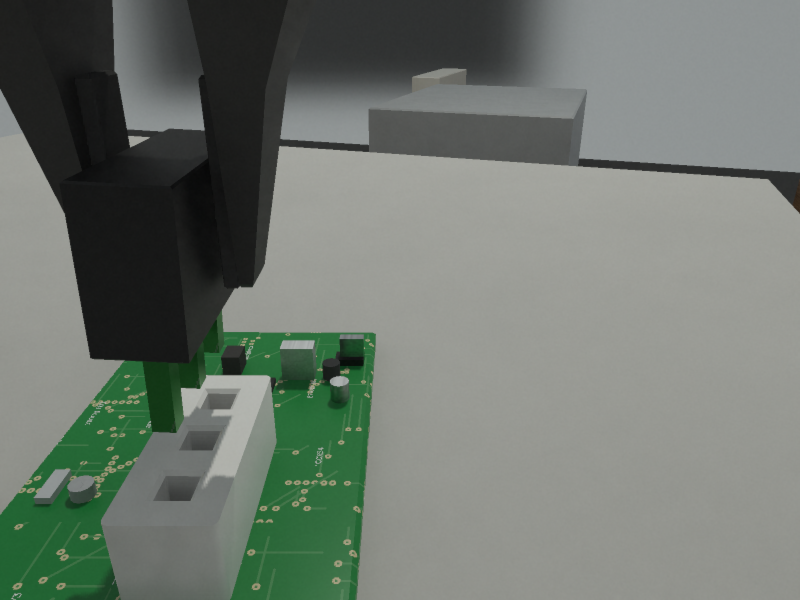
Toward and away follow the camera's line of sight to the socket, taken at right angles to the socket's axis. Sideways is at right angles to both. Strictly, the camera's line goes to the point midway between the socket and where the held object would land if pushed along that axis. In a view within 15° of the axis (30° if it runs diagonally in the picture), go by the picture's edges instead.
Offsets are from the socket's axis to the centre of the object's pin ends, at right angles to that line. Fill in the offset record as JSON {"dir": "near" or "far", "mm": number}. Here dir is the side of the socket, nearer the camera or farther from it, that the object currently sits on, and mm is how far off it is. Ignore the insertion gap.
{"dir": "far", "mm": 1.7}
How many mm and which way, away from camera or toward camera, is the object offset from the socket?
1.7 mm away from the camera.
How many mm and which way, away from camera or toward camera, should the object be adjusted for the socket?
1.7 mm toward the camera.
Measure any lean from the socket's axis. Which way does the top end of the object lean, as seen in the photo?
Right
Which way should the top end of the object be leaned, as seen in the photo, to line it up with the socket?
Left
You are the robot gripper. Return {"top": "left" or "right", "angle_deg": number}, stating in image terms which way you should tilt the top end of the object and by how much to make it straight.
{"top": "left", "angle_deg": 3}
